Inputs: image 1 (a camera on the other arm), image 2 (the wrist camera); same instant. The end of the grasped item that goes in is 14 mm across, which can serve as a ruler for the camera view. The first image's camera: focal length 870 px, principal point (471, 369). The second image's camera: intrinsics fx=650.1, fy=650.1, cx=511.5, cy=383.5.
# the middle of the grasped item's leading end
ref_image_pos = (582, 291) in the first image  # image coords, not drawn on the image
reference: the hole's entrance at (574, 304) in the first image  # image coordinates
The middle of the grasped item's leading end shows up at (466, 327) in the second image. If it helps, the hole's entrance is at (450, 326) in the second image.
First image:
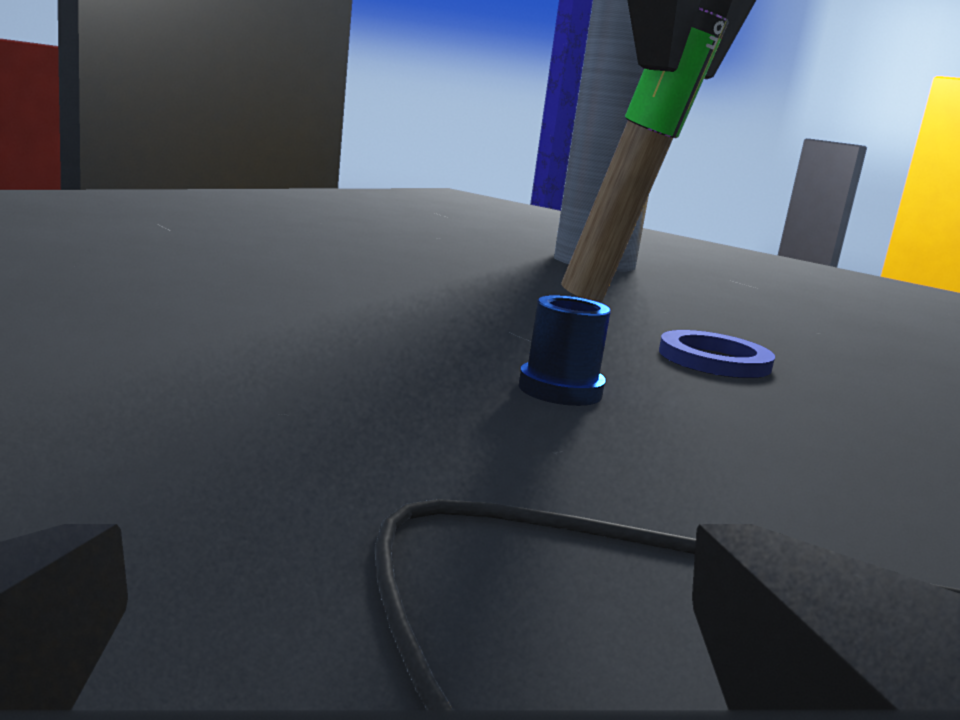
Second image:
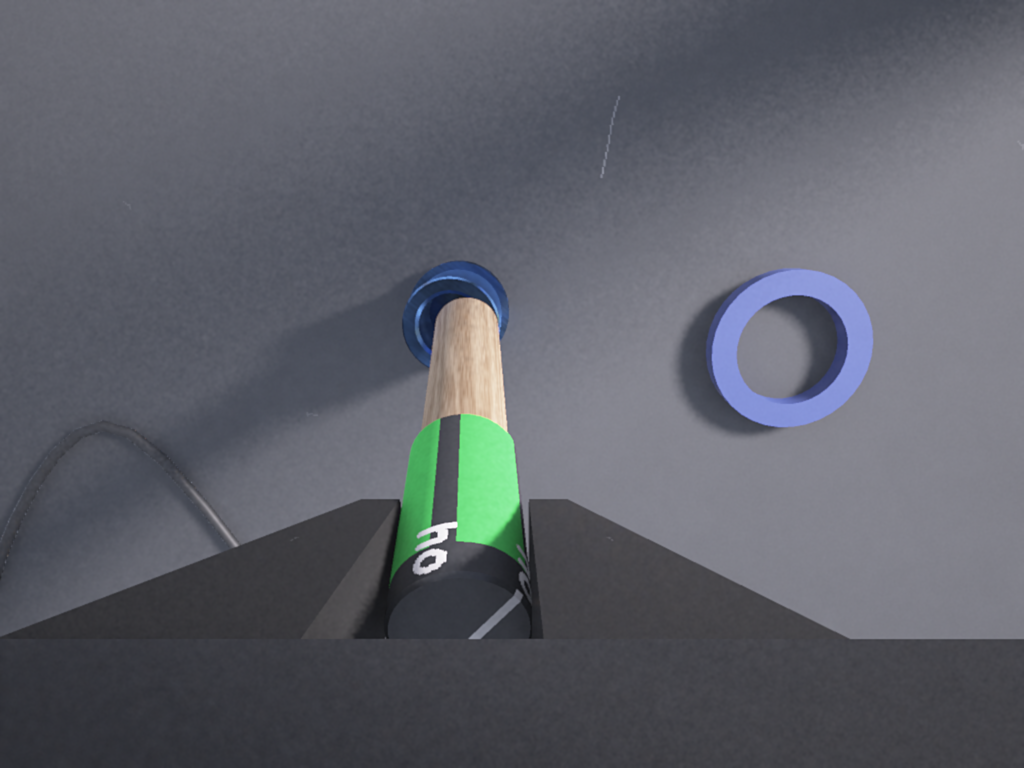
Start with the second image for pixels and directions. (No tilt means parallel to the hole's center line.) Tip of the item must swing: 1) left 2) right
2
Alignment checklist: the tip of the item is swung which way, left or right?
left
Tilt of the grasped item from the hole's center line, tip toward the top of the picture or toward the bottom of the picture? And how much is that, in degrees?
Up, 14°
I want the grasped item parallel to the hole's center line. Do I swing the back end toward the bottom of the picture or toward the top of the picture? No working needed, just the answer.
Up
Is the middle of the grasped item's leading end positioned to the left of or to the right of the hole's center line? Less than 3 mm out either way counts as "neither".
Right
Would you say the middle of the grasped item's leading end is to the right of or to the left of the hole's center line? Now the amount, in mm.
Right, 4.0 mm
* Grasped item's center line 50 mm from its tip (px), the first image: (648, 134)
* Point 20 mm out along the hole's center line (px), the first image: (584, 239)
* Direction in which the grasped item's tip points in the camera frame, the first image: [-0.33, 0.86, 0.39]
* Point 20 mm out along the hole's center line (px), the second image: (441, 342)
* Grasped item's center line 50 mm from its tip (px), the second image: (463, 451)
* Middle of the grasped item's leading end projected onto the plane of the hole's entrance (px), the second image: (468, 324)
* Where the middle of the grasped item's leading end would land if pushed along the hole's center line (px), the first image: (580, 302)
